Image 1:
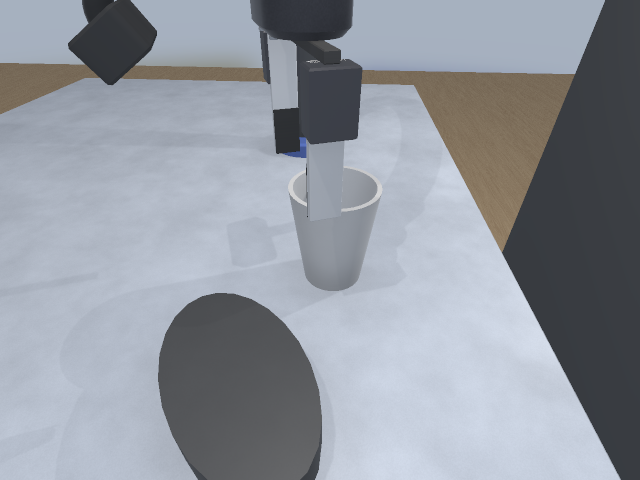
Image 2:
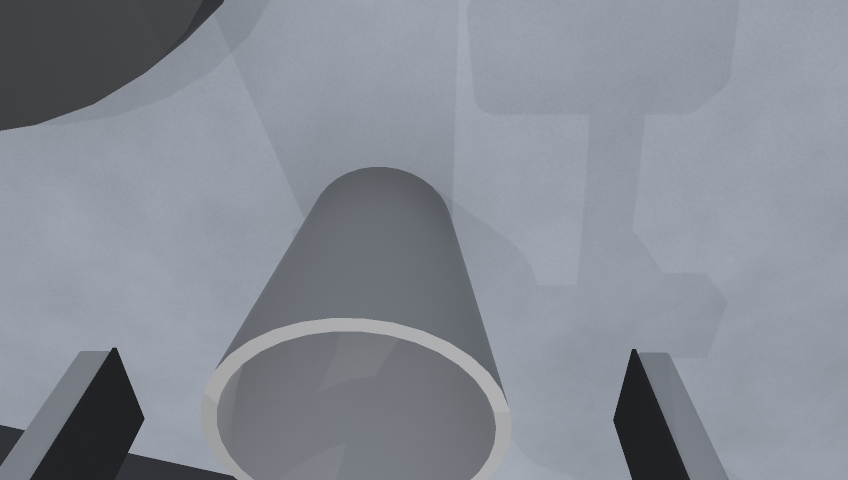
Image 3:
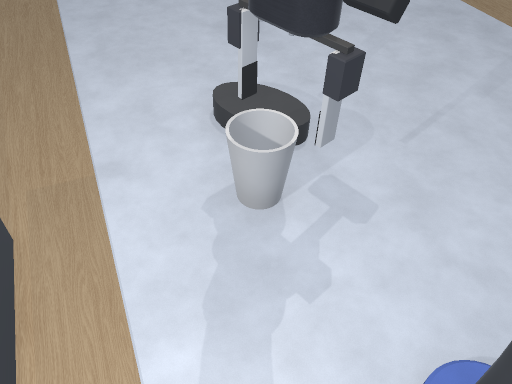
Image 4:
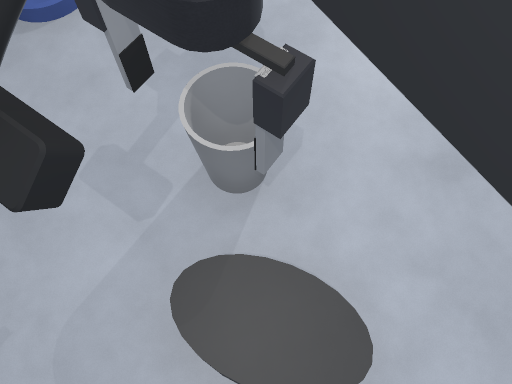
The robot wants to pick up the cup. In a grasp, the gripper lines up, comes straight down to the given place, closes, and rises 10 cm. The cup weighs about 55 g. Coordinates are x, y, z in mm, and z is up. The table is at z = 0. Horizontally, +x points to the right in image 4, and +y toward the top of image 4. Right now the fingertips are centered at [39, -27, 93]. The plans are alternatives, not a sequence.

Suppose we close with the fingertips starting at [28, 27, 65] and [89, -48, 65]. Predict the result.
It's held firmly, and lifts cleanly.

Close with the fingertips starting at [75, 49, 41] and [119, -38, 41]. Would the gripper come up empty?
Yes

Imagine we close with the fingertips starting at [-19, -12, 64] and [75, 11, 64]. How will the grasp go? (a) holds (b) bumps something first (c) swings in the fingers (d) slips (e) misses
b

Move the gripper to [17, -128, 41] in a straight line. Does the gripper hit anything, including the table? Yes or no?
No

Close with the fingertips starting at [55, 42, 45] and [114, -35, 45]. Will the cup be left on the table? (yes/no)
yes

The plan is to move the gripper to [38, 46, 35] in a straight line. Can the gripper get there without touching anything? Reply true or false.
false

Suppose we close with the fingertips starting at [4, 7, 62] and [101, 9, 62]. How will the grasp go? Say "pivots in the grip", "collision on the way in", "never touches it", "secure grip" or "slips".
secure grip

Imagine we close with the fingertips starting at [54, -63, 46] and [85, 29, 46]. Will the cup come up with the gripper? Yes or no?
Yes

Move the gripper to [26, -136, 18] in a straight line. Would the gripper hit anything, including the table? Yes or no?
Yes

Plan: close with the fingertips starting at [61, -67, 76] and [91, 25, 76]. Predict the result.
It's held firmly, and lifts cleanly.
